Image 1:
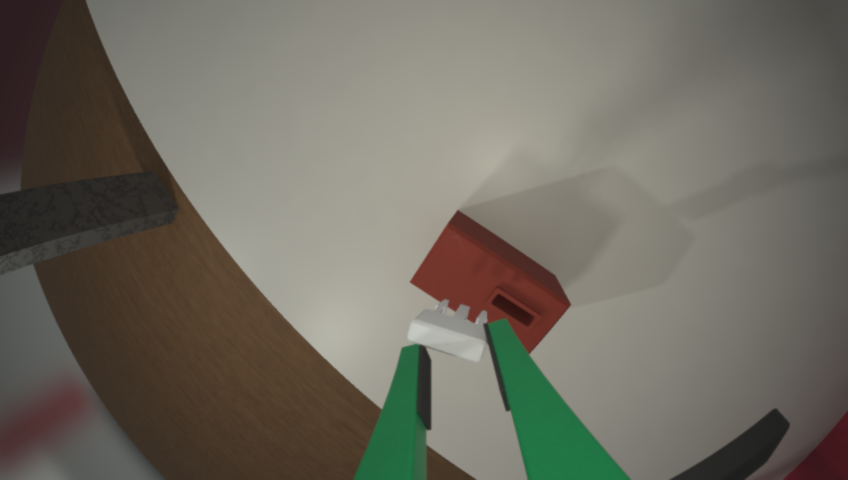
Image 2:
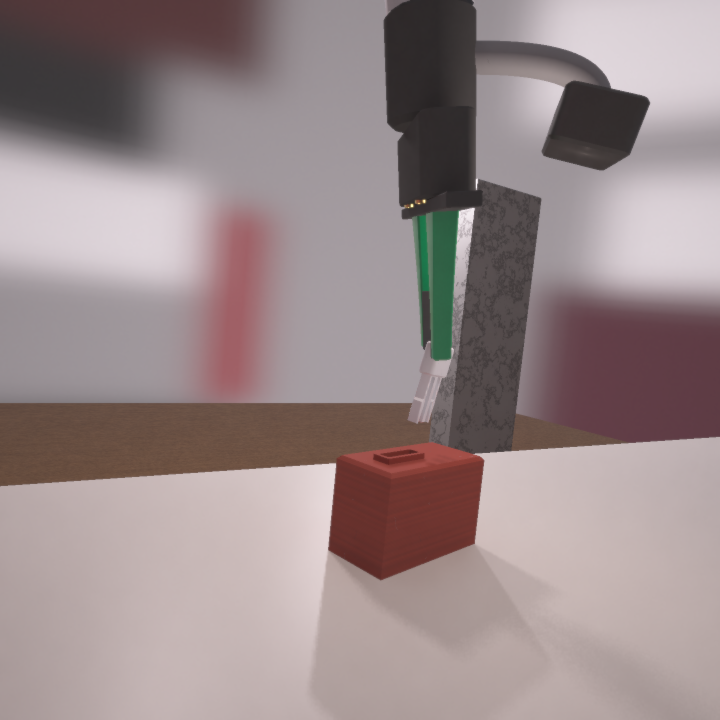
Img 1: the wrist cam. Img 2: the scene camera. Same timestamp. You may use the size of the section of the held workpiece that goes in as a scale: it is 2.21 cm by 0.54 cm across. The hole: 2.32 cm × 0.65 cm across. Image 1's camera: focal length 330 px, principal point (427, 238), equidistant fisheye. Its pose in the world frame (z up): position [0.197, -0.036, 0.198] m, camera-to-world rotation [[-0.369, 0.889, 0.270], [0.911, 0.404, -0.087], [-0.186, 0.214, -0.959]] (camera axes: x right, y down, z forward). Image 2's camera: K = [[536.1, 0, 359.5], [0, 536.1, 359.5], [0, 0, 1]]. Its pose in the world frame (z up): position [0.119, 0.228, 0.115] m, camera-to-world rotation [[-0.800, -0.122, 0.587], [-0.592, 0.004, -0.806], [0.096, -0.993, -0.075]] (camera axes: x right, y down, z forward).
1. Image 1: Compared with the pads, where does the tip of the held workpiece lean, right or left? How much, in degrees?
Right, 8 degrees

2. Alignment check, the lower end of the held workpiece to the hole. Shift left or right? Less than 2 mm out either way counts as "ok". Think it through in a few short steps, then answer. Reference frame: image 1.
Tip at (464, 310), hole at (513, 310)
Gap along the axis ≈ 13.0 mm
Pushed straight in, it lands at (466, 299)
Its miss has a component of 47.6 px left
Scale that way ≈ 2.07 px/mm
Offset = 47.6 / 2.07 = 23.0 mm
Final answer: Right

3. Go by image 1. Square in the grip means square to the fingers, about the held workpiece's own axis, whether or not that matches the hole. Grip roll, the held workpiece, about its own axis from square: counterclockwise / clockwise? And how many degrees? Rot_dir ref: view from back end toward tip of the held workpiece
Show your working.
Across its tip, its midline runs from (442, 304) to (485, 317)
Square in the fingers, that would run from (443, 316) to (485, 305)
So it's rolled about 32° clockwise
Final answer: Clockwise, 32 degrees

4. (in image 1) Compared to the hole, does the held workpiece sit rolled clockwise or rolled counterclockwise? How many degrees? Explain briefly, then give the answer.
Across its tip, its midline runs from (442, 304) to (485, 317)
Matched to the hole, that would run from (446, 297) to (482, 323)
So it's rolled about 20° counterclockwise
Final answer: Counterclockwise, 20 degrees

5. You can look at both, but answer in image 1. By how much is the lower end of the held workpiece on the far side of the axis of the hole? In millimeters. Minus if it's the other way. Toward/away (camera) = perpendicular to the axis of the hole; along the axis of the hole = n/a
-5.6

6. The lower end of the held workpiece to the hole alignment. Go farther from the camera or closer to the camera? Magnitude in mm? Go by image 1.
Farther, 5.6 mm

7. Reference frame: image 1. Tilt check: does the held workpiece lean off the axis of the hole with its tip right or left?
Right

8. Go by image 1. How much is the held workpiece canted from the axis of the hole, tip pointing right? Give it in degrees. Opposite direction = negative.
3

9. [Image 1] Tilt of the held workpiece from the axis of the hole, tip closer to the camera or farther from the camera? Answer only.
Farther

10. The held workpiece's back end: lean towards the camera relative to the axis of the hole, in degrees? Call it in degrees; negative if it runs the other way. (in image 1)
11

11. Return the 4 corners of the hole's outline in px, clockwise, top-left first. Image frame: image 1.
(498, 292), (536, 317), (528, 327), (490, 303)

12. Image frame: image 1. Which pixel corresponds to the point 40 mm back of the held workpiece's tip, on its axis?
(447, 340)

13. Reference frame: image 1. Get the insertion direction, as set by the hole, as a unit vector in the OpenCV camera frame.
[0.19, -0.21, 0.96]

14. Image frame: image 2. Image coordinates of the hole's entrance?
(399, 453)

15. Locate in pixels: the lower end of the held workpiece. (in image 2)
(418, 421)

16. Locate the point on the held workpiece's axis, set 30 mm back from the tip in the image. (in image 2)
(434, 367)

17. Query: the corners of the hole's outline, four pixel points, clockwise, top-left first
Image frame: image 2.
(378, 453), (410, 449), (419, 452), (388, 457)

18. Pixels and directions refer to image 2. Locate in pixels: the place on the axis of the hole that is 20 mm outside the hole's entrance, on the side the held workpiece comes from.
(403, 413)

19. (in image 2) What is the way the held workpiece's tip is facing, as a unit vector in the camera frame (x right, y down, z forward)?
[-0.29, 0.96, 0.06]

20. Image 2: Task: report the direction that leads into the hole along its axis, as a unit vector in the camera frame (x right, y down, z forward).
[-0.10, 0.99, 0.08]

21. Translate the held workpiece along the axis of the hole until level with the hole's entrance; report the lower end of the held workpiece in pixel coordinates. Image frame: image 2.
(415, 445)
